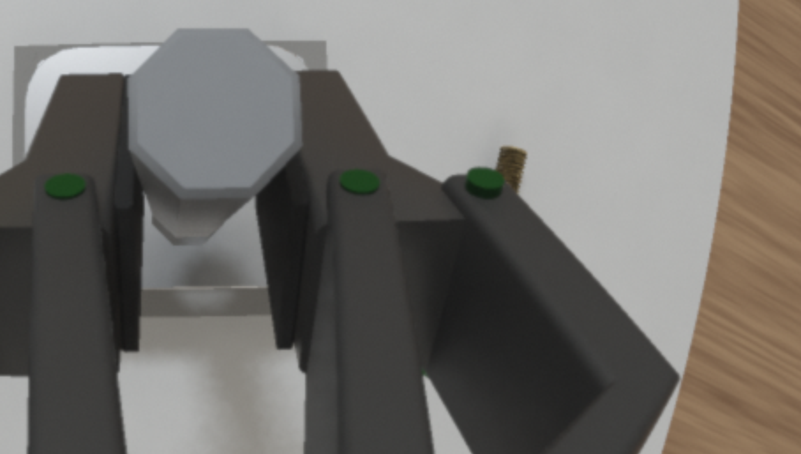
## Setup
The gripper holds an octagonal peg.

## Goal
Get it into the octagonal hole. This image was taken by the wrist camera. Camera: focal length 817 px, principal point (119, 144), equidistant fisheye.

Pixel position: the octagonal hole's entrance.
(188, 209)
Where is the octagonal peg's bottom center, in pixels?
(190, 198)
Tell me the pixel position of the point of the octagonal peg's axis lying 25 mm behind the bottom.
(193, 187)
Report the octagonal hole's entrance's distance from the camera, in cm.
22.0 cm
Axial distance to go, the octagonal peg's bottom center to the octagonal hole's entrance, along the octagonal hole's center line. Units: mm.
Hard to tell from nearly end-on: about 17 to 40 mm. A look from the side would settle it.
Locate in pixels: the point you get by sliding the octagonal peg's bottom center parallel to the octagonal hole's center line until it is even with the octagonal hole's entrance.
(188, 208)
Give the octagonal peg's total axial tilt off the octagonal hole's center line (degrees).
0
